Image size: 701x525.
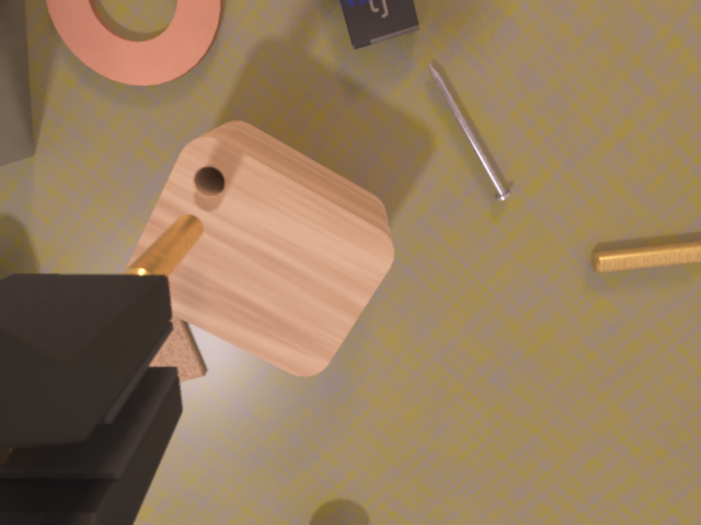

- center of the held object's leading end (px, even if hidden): (189, 227)
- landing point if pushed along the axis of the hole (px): (198, 218)
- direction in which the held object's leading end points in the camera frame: [0.01, -0.36, 0.93]
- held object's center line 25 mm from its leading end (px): (156, 264)
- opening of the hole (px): (209, 181)

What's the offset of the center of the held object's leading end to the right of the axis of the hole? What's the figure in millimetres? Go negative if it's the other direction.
-3.6

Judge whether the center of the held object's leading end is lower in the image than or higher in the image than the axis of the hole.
lower
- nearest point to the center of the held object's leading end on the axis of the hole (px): (201, 188)
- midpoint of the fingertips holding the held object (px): (100, 347)

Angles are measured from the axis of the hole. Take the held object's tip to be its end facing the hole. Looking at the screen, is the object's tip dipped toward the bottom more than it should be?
No

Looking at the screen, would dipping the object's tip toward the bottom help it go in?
Yes
